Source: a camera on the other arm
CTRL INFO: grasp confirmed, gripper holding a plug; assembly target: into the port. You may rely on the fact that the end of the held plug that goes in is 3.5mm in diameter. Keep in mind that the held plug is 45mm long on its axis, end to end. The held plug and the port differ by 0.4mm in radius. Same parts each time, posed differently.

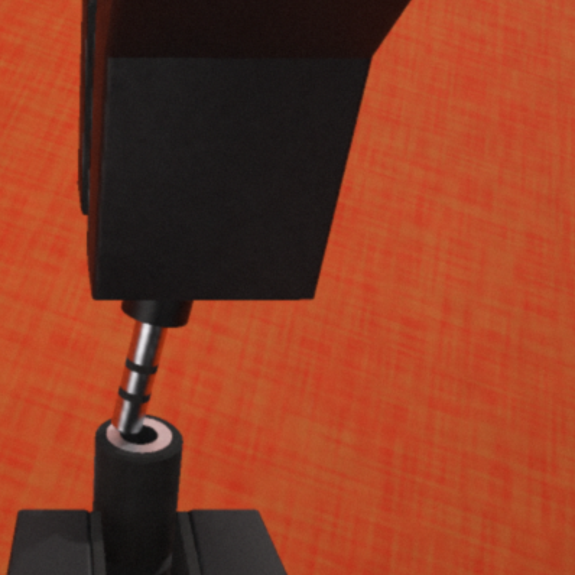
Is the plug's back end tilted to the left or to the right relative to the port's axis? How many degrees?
Right, 10 degrees
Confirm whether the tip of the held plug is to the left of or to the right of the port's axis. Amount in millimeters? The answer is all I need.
Left, 1.5 mm
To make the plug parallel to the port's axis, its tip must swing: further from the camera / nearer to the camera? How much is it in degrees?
Further, 4 degrees
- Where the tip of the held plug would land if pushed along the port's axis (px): (125, 434)
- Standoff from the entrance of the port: 0.7 mm

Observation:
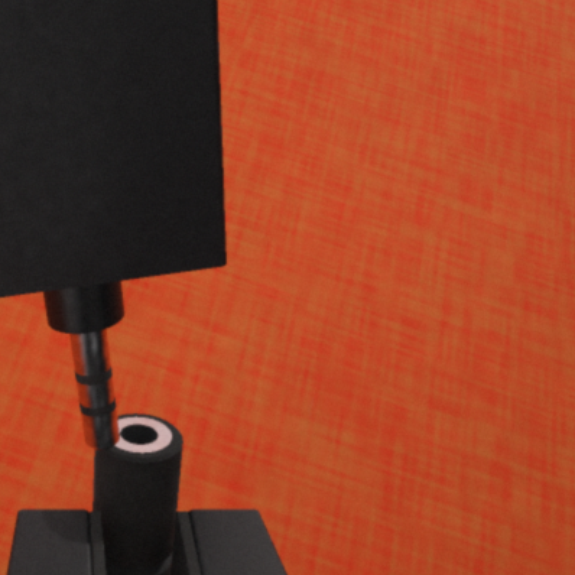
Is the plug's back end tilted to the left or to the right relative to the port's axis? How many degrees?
Left, 8 degrees
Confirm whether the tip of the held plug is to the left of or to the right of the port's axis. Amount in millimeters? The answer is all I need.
Left, 3.7 mm
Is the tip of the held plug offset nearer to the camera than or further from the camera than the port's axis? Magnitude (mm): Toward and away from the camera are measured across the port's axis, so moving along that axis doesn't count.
Nearer, 9.4 mm
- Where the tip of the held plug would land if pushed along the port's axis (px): (101, 482)
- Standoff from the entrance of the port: 4.7 mm

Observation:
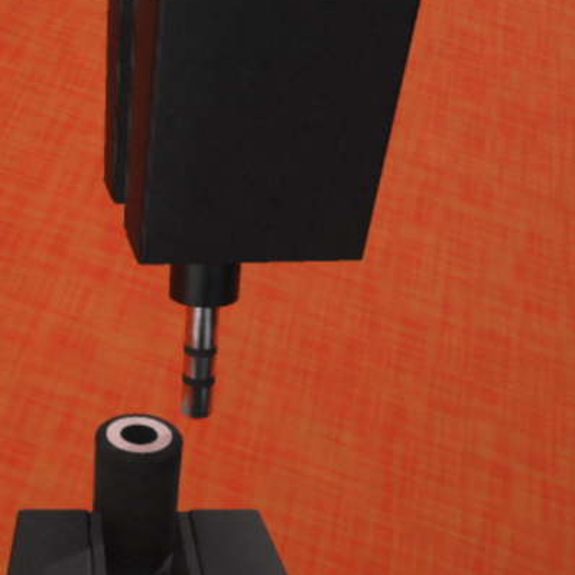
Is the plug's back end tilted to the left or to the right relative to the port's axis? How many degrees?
Left, 2 degrees
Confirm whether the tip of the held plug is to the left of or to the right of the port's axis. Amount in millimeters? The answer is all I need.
Right, 6.1 mm
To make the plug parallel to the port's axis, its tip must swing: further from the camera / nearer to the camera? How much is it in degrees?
Further, 3 degrees
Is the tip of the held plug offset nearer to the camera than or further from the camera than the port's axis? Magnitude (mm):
Further, 1.1 mm
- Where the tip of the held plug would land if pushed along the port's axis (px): (194, 434)
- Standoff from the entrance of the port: 2.6 mm

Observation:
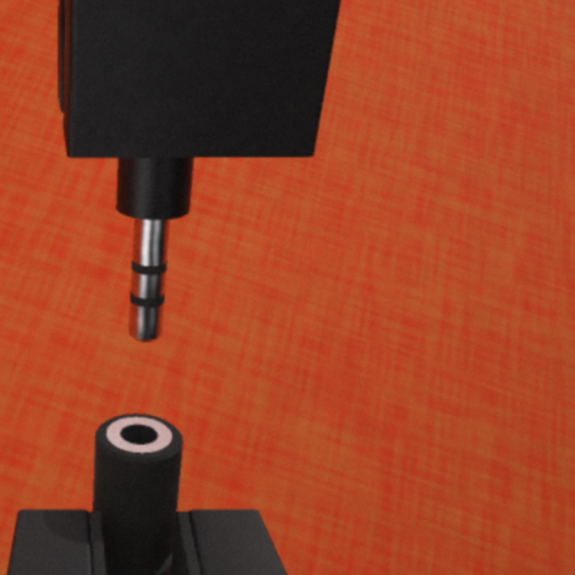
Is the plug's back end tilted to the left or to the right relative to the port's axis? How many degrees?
0 degrees
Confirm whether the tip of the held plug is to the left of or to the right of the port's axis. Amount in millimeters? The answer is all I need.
0.0 mm
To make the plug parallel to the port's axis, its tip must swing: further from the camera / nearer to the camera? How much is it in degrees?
0 degrees
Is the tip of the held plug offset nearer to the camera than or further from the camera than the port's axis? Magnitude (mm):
0.0 mm
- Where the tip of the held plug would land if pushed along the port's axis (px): (139, 434)
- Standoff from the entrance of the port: 12.1 mm

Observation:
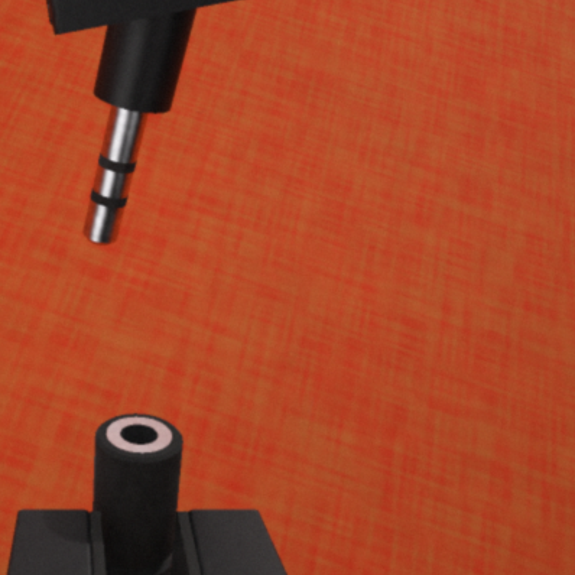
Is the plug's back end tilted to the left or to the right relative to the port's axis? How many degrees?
Right, 11 degrees
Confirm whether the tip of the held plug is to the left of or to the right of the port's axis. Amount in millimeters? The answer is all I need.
Left, 5.1 mm
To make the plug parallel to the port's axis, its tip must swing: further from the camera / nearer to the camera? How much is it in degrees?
Nearer, 4 degrees
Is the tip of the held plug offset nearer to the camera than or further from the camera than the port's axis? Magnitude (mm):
Nearer, 0.9 mm
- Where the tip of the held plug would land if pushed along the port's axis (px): (92, 436)
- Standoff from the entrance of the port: 23.0 mm

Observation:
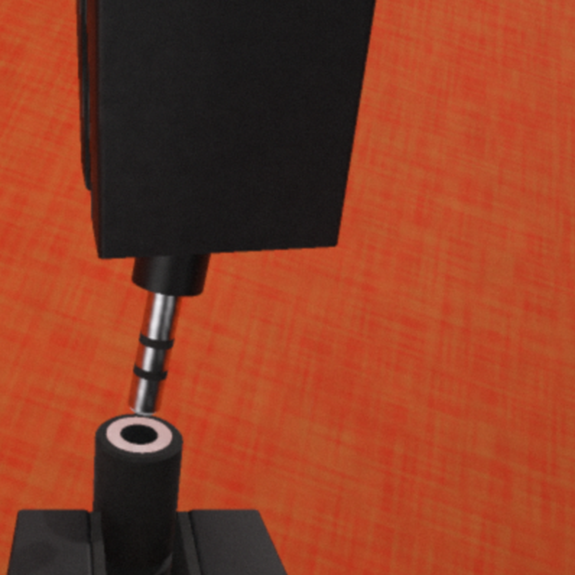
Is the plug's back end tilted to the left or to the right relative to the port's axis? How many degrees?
Right, 7 degrees
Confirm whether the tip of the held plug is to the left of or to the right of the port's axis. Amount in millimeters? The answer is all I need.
Right, 0.3 mm
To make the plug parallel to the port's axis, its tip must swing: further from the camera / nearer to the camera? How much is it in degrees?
Further, 5 degrees
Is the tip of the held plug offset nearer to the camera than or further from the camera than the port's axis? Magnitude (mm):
Nearer, 3.3 mm
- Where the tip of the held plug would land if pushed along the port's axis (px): (140, 451)
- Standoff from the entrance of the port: 5.2 mm

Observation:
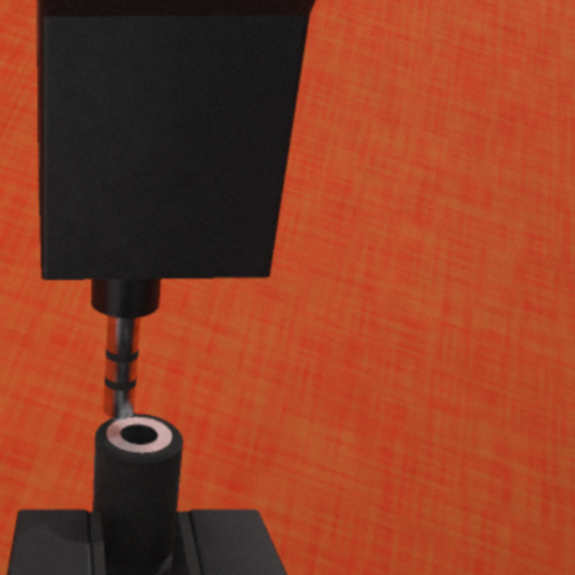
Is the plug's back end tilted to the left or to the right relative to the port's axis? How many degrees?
Right, 1 degree
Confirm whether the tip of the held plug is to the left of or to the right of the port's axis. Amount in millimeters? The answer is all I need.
Left, 2.4 mm
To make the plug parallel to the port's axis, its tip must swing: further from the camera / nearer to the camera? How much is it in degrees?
Nearer, 2 degrees
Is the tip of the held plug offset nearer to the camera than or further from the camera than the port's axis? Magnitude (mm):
Further, 1.7 mm
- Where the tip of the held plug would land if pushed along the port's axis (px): (118, 425)
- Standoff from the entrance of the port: 1.4 mm

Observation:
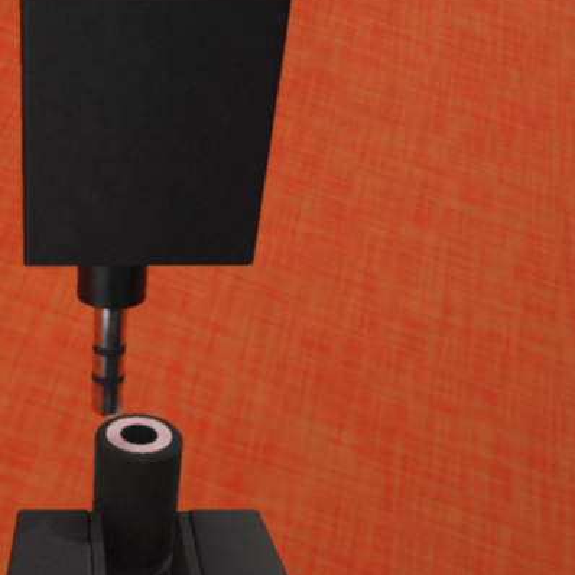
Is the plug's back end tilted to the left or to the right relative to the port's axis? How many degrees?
0 degrees
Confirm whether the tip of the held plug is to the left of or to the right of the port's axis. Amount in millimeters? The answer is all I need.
Left, 3.7 mm
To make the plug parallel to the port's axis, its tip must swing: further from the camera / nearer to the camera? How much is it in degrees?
0 degrees
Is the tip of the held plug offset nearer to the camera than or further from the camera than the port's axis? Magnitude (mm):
Further, 0.4 mm
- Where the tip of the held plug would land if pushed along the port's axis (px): (106, 430)
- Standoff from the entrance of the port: 2.6 mm
